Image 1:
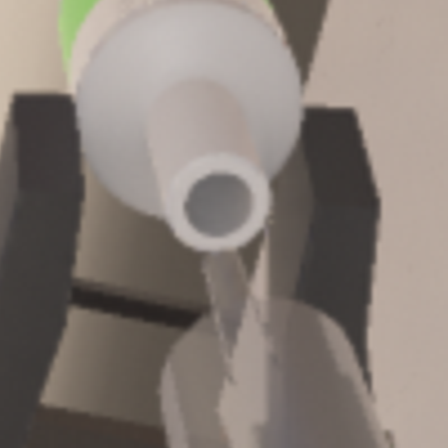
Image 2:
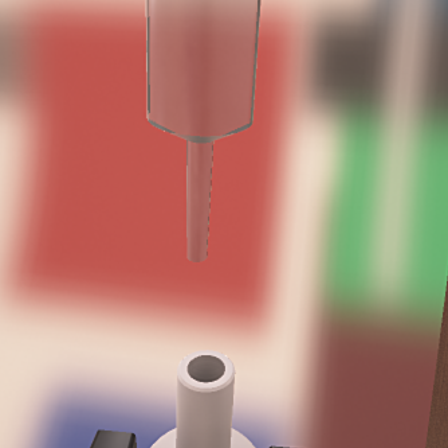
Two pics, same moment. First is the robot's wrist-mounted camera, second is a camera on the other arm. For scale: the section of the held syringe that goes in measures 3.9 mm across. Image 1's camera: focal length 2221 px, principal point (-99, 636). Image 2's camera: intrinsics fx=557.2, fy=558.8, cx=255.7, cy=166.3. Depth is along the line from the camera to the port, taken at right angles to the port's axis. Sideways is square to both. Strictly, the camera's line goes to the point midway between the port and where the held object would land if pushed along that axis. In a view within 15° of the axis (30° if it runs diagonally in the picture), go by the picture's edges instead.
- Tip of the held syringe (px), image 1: (222, 263)
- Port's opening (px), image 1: (218, 205)
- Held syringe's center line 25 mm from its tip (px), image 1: (263, 402)
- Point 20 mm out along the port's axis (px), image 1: (247, 296)
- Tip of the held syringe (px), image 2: (196, 256)
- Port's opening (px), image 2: (206, 368)
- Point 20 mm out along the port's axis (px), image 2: (210, 264)
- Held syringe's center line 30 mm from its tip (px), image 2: (202, 66)
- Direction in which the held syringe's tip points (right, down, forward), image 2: [-0.06, 0.92, 0.39]
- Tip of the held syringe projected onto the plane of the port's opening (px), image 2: (194, 356)
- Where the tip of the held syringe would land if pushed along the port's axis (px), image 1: (196, 176)
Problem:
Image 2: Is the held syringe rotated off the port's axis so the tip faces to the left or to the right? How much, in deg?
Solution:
0°
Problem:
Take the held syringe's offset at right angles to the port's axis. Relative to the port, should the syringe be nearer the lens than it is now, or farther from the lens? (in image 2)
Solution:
Nearer
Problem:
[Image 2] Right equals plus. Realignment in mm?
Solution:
2 mm
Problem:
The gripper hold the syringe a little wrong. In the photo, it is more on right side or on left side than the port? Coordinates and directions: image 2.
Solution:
Left side
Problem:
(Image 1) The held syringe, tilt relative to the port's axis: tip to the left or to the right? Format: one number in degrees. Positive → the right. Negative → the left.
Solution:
0
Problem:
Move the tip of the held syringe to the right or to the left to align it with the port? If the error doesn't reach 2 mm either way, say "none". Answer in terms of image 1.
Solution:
none
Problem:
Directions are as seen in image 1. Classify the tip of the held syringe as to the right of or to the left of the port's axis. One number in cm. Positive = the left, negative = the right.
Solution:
0.1
